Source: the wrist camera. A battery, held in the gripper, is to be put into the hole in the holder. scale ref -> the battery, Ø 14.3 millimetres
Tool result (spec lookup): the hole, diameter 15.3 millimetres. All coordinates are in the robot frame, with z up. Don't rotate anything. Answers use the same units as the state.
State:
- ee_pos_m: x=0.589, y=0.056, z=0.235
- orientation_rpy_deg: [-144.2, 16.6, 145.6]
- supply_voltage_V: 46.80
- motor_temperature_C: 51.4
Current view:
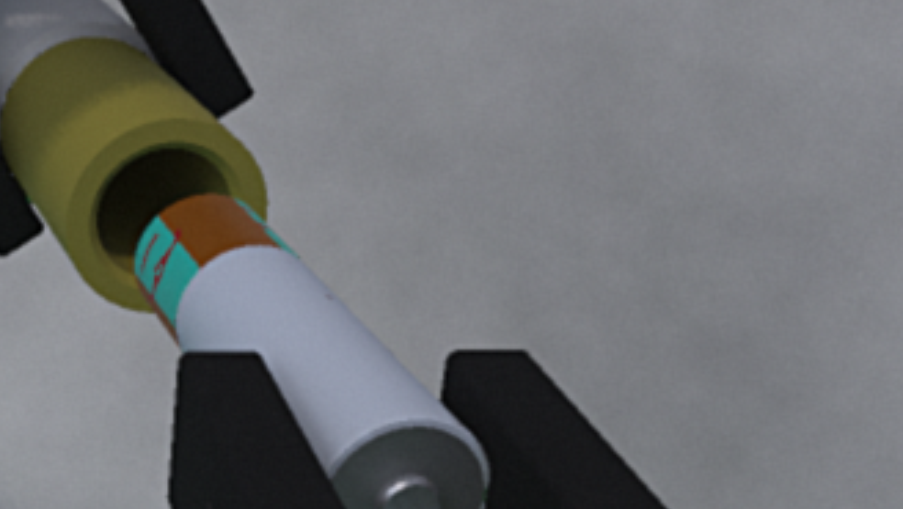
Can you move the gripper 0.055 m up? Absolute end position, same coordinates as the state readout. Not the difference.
x=0.589, y=0.056, z=0.290
